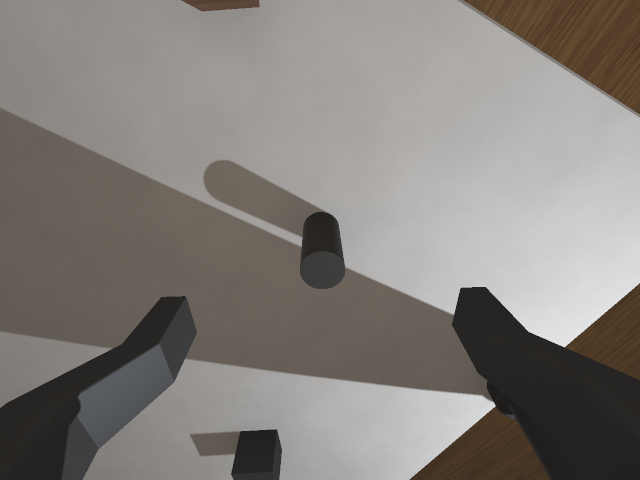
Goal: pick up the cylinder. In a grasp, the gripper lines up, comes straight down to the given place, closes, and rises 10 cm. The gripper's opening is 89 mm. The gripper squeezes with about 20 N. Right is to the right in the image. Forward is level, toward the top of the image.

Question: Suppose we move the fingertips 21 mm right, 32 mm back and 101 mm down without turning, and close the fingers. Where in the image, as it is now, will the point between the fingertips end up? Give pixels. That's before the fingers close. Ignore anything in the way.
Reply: [351, 245]

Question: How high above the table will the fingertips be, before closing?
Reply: 27 mm

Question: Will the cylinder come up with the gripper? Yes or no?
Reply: Yes

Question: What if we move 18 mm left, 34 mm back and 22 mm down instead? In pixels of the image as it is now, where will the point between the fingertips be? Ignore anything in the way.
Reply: [283, 335]

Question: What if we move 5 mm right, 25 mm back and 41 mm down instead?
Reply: [332, 293]

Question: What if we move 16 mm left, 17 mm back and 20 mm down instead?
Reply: [285, 309]

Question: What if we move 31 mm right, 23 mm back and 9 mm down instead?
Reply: [400, 339]

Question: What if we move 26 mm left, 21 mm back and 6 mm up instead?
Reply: [249, 369]

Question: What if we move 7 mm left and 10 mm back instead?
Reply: [304, 334]

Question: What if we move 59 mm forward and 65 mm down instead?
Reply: [321, 103]
